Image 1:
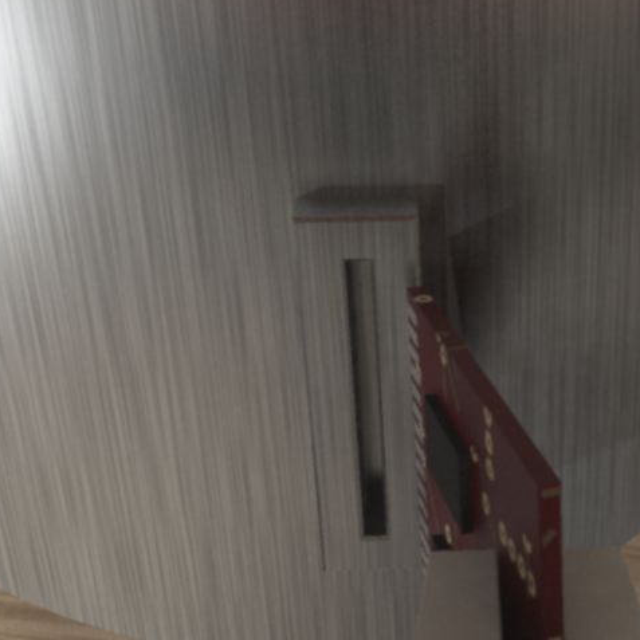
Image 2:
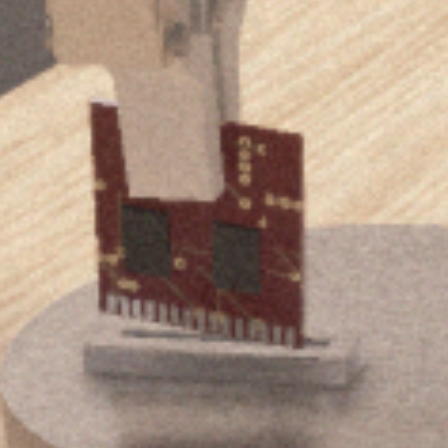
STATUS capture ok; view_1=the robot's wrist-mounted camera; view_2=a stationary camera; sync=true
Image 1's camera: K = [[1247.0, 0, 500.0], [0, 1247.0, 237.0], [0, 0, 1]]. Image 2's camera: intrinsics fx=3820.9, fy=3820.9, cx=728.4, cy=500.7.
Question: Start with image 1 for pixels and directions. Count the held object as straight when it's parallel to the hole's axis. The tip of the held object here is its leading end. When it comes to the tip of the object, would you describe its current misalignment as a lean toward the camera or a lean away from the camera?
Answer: Away
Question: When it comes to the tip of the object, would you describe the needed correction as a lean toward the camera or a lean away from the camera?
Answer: Toward
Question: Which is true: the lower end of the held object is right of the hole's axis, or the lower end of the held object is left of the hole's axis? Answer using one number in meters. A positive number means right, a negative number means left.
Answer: 0.006
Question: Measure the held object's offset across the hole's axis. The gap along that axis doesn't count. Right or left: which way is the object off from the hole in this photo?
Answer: It's off to the right.
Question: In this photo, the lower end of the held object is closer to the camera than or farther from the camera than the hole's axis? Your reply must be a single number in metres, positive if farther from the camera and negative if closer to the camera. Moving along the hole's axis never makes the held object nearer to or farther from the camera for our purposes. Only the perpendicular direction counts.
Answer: 0.001
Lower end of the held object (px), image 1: x=422, y=439
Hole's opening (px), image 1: x=366, y=408
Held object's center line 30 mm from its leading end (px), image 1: x=514, y=615
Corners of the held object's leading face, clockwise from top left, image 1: x=405, y=287, x=422, y=284, x=438, y=580, x=422, y=583
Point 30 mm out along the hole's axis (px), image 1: x=343, y=627
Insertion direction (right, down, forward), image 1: [-0.04, -0.45, 0.89]
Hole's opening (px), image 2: x=224, y=337
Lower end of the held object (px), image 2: x=202, y=328
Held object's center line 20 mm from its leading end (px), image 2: x=199, y=223
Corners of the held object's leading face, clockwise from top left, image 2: x=103, y=306, x=305, y=344, x=302, y=351, x=99, y=313
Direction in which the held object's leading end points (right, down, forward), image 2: [-0.07, 0.75, 0.66]
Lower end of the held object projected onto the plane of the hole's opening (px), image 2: x=204, y=351
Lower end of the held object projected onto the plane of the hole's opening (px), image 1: x=423, y=417
